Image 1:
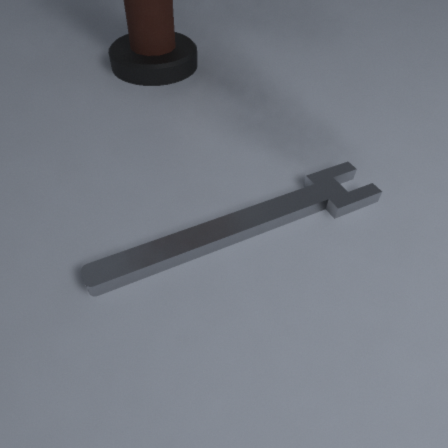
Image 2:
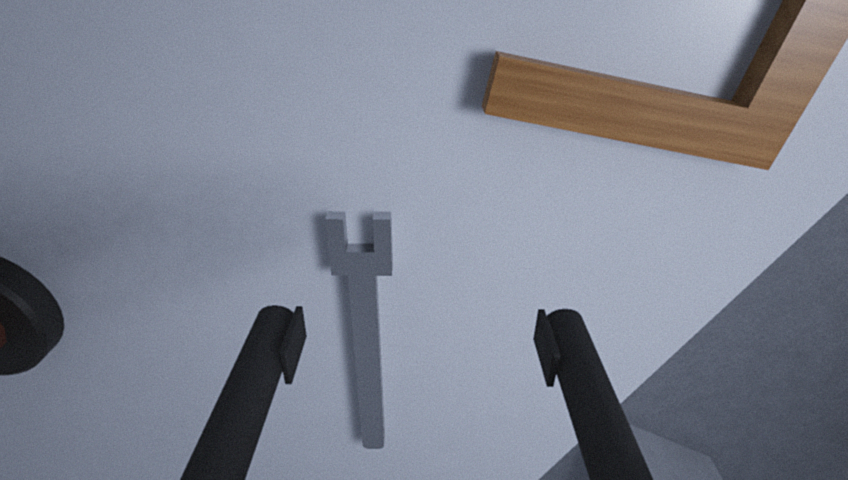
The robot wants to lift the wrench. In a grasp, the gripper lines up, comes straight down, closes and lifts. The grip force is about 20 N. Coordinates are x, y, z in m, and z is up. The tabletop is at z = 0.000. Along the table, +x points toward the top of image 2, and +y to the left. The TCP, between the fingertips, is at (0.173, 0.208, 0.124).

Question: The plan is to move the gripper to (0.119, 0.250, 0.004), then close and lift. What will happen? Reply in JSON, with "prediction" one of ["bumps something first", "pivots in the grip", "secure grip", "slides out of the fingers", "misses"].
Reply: {"prediction": "secure grip"}

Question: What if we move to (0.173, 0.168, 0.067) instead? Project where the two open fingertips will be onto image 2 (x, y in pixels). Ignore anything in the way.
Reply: (426, 235) and (601, 237)

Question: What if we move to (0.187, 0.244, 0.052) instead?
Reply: (256, 189) and (427, 191)
